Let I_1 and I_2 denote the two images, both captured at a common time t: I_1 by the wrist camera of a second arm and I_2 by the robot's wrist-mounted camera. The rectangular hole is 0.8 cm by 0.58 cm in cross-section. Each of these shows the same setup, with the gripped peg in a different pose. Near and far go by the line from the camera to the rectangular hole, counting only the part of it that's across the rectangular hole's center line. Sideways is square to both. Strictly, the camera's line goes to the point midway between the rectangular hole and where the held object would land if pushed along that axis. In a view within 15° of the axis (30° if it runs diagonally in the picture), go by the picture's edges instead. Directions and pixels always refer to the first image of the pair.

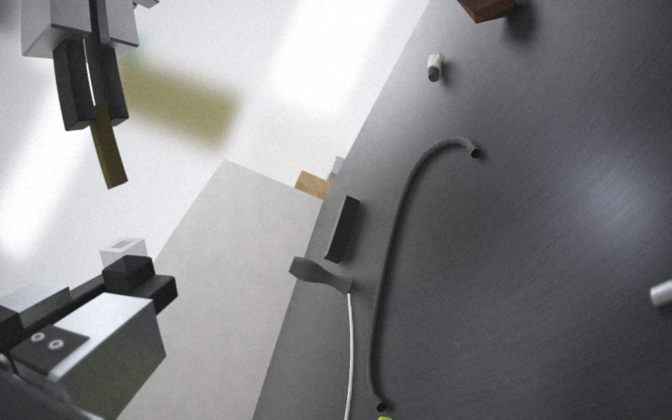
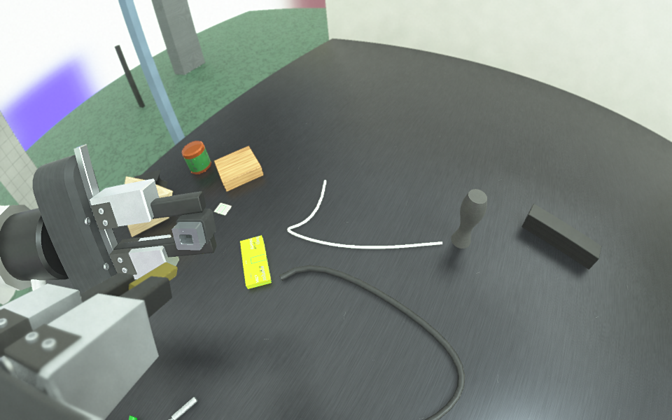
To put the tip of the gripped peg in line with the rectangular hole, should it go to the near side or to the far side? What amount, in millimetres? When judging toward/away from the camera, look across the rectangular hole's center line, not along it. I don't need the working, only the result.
3.0 mm to the far side
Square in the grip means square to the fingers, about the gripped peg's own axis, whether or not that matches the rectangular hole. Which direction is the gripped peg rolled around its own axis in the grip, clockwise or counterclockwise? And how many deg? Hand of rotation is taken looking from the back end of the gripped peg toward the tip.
20° clockwise
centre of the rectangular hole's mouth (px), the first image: (121, 244)
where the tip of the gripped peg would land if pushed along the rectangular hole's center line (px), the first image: (128, 244)
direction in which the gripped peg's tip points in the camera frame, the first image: [0.28, 0.93, 0.25]
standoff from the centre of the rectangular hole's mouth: 23.3 mm

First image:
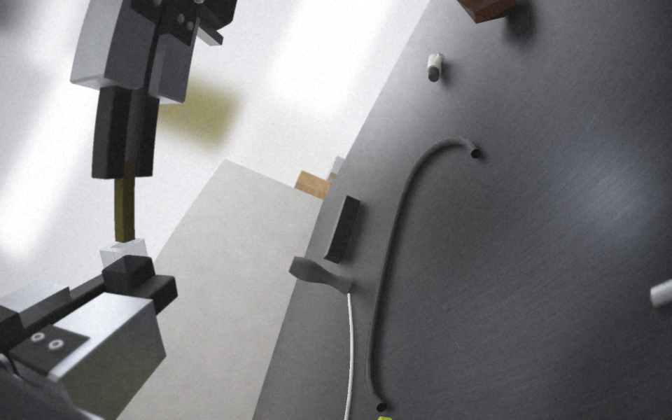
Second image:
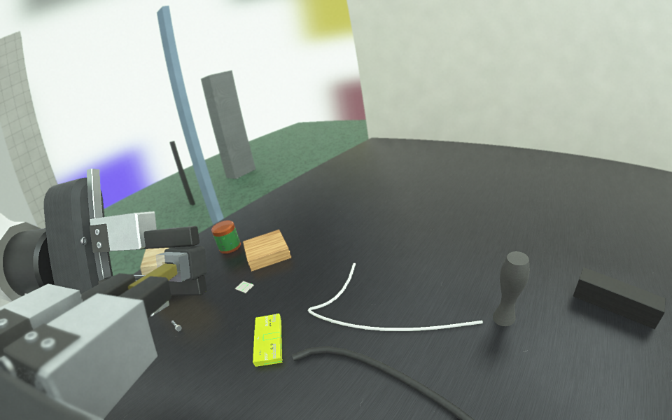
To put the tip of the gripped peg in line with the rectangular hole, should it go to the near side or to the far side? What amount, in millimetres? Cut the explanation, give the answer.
1.5 mm to the near side
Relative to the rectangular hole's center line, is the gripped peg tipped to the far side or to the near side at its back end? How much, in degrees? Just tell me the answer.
1° to the far side
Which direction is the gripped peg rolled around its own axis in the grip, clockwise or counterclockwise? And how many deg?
0°
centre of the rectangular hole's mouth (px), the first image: (121, 244)
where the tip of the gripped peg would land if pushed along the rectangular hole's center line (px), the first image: (125, 242)
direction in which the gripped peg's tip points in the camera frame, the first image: [-0.10, 0.99, 0.13]
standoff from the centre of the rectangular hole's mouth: 0.9 mm

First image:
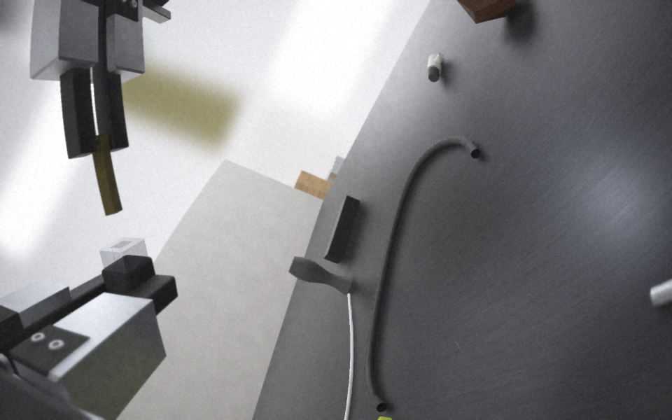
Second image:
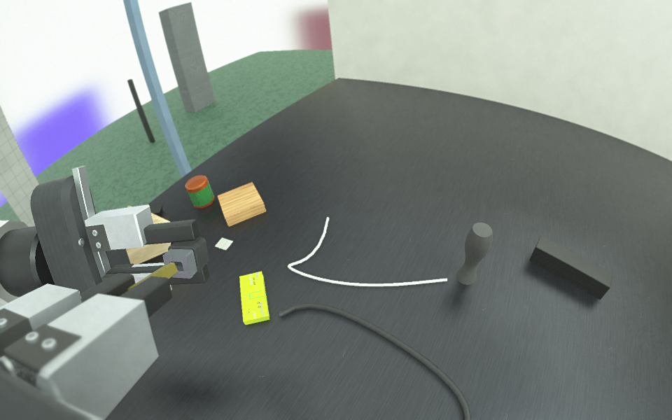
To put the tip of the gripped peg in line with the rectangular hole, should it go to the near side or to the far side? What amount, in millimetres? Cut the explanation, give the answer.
5.7 mm to the near side
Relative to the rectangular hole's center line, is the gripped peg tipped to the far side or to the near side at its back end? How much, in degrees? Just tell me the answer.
6° to the far side
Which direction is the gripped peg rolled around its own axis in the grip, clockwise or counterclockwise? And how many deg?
19° counterclockwise
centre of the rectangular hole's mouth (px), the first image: (121, 244)
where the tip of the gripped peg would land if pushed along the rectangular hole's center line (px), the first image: (119, 240)
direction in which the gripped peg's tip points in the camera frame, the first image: [0.15, 0.96, 0.24]
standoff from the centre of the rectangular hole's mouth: 11.7 mm

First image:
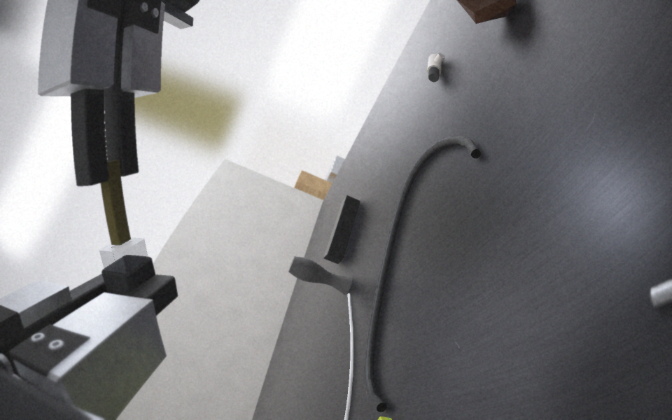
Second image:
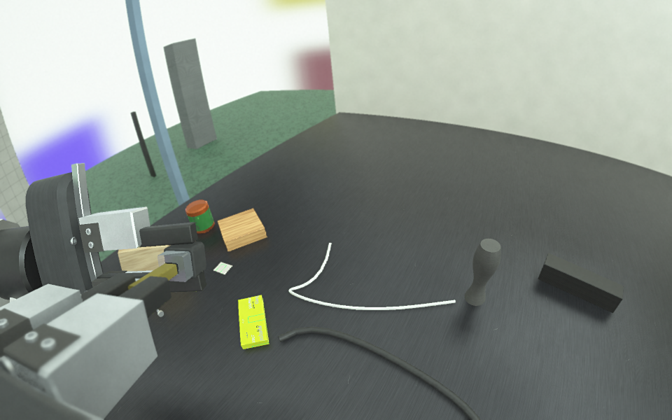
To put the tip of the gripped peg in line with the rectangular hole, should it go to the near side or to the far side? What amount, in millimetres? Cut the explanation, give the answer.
0.0 mm
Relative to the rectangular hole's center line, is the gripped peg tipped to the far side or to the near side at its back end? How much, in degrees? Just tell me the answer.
0°
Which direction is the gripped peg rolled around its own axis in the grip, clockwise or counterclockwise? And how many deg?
0°
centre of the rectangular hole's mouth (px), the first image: (121, 244)
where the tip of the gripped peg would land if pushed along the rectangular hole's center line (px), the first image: (121, 244)
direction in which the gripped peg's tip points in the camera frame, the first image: [0.01, 0.97, 0.25]
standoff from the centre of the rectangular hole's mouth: 1.0 mm
